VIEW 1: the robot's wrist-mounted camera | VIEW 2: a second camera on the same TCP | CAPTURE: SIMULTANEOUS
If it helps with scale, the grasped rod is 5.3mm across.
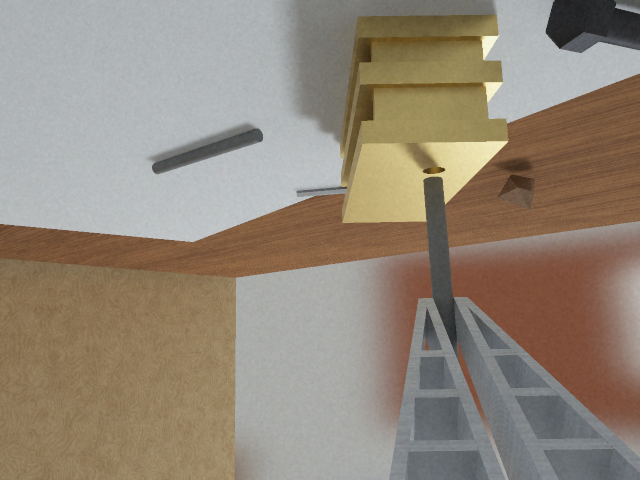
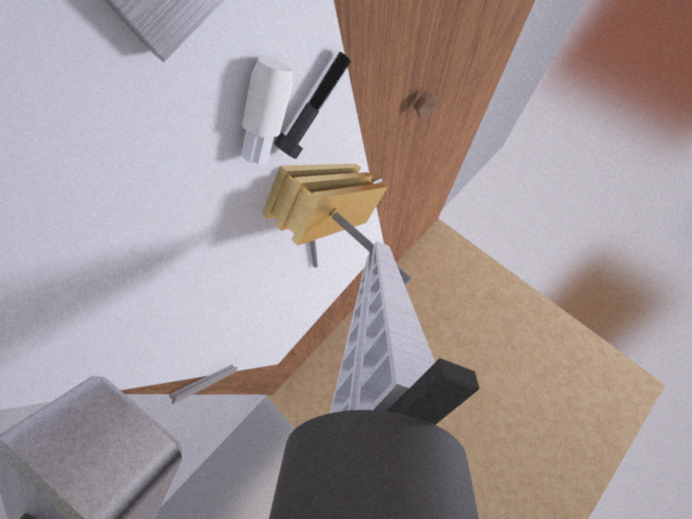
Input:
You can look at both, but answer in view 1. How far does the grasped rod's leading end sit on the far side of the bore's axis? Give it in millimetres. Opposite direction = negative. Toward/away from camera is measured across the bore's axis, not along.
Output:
-0.4
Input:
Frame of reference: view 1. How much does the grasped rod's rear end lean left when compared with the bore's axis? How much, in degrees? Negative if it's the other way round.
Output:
-1
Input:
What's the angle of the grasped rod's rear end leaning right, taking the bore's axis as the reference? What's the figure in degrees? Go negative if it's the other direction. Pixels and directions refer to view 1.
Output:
1
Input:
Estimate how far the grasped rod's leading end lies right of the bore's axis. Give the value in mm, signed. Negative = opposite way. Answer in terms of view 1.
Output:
-0.5
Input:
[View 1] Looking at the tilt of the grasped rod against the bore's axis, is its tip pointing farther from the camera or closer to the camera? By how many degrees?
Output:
Farther, 5 degrees
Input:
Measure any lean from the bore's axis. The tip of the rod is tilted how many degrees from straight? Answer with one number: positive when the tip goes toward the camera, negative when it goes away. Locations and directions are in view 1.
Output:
-5°
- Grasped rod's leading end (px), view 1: [432, 180]
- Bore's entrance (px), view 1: [434, 170]
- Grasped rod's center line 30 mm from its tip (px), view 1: [441, 287]
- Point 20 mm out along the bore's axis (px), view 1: [438, 241]
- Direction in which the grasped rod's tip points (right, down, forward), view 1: [-0.02, -0.96, 0.26]
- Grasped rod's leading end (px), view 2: [334, 215]
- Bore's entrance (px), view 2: [332, 211]
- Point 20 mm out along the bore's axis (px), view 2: [355, 231]
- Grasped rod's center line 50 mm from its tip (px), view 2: [393, 267]
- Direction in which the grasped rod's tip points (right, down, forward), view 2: [-0.68, -0.65, 0.35]
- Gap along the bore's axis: 2.8 mm
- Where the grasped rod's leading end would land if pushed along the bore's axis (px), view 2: [331, 212]
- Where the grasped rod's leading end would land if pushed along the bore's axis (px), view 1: [432, 170]
